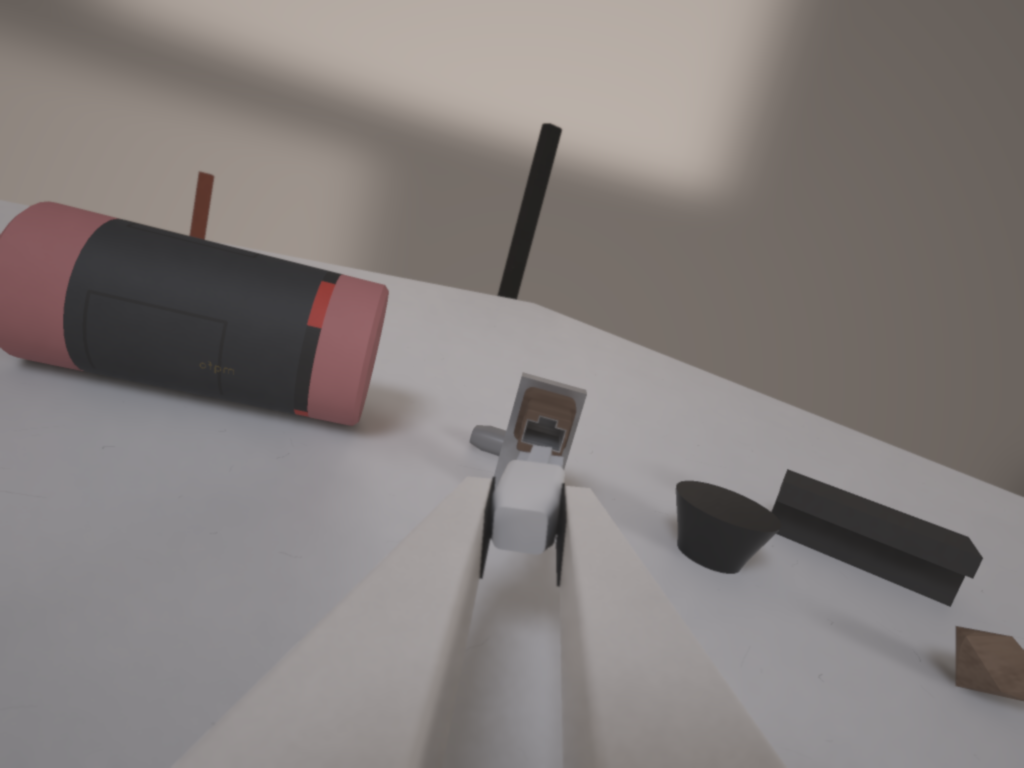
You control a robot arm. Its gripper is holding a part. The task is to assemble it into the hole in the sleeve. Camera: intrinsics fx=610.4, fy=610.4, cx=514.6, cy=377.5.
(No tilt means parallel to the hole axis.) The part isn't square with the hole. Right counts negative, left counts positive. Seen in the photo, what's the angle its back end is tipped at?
4°
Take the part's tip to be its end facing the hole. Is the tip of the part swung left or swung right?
It's swung right.
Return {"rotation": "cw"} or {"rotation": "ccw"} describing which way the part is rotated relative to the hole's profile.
{"rotation": "ccw"}
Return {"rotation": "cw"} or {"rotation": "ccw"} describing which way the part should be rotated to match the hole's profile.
{"rotation": "cw"}
